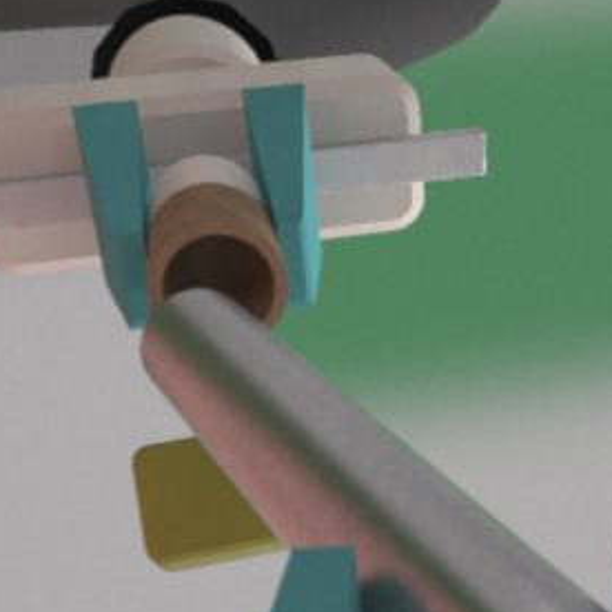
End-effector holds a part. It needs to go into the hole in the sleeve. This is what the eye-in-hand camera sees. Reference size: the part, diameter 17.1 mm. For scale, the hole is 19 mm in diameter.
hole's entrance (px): (219, 288)
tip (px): (197, 345)
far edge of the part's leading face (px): (204, 397)
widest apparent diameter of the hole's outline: 114 px
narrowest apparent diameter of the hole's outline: 107 px
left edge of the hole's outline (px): (161, 294)
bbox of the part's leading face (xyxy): [140, 289, 252, 398]
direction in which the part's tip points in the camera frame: [-0.45, -0.36, 0.82]
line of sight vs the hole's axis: 19.0°
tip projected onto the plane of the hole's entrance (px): (192, 291)

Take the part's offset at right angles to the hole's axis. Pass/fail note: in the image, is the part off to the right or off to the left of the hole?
Off to the left

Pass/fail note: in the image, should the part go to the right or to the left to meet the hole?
To the right

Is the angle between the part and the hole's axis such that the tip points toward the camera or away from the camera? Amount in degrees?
away, 1.8°

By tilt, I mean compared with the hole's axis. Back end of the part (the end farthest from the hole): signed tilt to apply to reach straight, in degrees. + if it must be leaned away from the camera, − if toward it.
1.8°

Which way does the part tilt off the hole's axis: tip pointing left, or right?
left

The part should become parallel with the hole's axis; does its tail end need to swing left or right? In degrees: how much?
left, 15.3°
